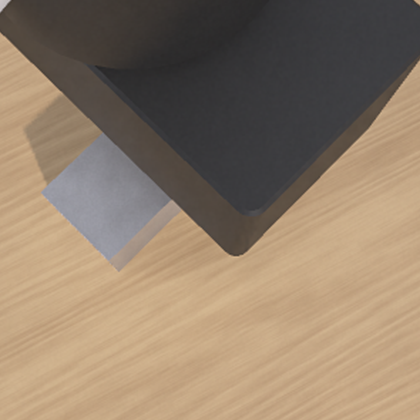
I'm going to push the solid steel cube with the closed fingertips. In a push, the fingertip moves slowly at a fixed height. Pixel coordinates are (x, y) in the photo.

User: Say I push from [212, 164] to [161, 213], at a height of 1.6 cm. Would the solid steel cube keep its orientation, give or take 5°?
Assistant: No
